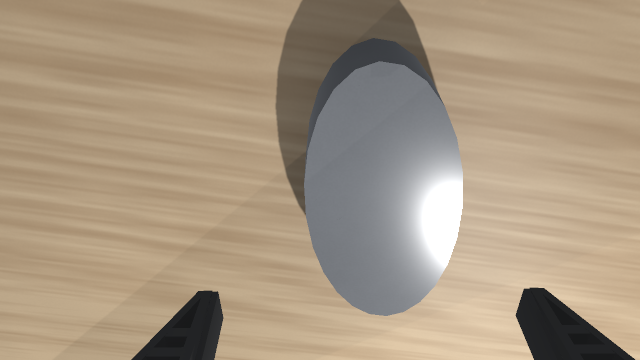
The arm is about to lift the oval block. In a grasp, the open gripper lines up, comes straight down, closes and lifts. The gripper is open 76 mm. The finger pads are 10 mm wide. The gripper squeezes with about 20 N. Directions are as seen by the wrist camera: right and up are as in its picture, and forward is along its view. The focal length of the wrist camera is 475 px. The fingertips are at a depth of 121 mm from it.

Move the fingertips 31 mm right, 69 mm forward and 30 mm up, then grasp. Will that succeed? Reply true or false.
false

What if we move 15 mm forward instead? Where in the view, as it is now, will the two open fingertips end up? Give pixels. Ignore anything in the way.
(232, 290) and (496, 288)

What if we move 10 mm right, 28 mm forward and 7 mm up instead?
(271, 258) and (513, 255)
